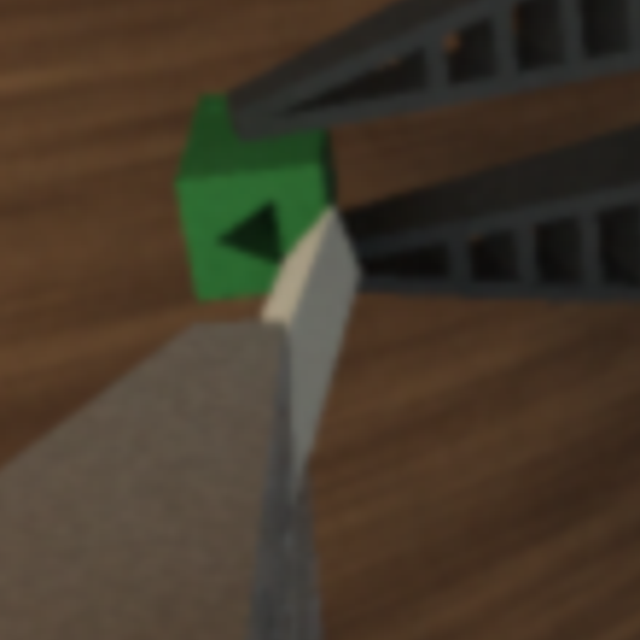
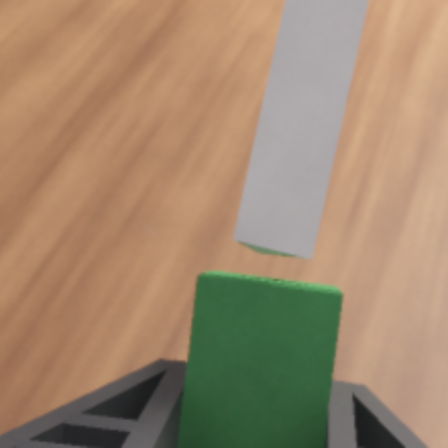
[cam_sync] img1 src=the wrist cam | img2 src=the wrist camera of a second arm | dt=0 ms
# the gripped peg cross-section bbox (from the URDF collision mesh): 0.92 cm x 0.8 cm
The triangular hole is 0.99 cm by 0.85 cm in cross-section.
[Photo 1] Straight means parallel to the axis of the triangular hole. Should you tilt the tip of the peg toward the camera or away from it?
toward
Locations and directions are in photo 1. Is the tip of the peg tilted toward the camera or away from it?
away
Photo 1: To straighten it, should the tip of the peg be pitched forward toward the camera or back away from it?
The tip should be pitched forward toward the camera.
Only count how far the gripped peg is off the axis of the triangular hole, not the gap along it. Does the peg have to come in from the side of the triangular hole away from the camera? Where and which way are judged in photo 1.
No
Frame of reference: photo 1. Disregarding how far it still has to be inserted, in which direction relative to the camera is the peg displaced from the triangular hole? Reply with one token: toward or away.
toward
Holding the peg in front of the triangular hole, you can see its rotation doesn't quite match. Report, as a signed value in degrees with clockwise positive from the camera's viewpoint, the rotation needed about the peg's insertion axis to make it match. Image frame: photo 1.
+13 degrees
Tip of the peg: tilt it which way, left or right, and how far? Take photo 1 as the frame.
7° to the left
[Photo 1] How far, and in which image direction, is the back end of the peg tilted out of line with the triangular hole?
7° to the left
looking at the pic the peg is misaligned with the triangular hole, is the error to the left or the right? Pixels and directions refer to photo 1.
to the right
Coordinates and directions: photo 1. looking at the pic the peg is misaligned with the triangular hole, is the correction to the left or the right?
to the left
